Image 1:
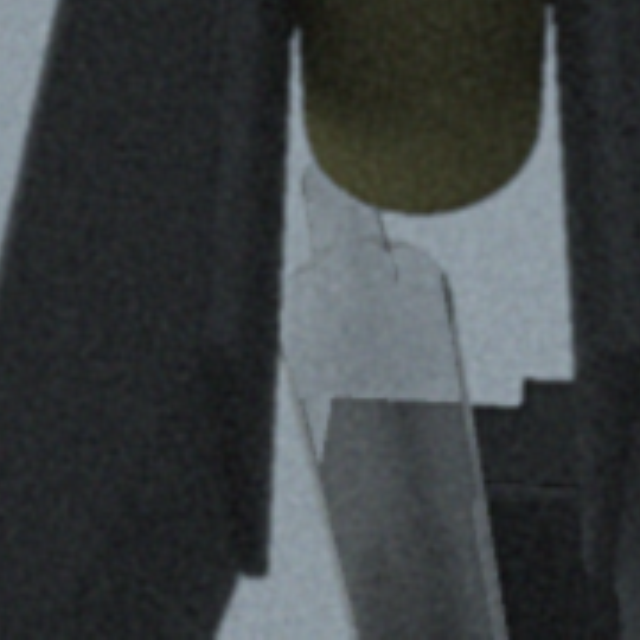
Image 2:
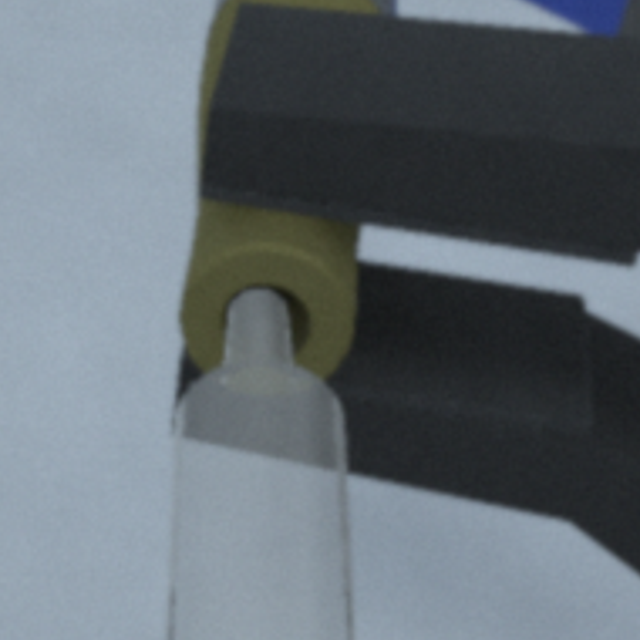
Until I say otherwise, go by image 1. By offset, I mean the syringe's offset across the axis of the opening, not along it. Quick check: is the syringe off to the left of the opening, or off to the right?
It's off to the left.
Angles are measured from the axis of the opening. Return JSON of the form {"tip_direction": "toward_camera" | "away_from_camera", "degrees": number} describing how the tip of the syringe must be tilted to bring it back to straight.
{"tip_direction": "toward_camera", "degrees": 5.0}
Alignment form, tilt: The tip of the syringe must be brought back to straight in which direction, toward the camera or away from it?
The tip must be brought back 5.0° toward the camera.
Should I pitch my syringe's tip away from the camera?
No.
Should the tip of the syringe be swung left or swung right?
It should be swung right.
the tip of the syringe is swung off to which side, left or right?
left
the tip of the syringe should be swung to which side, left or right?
right
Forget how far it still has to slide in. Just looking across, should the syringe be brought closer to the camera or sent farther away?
closer
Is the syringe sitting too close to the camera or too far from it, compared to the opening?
Too far
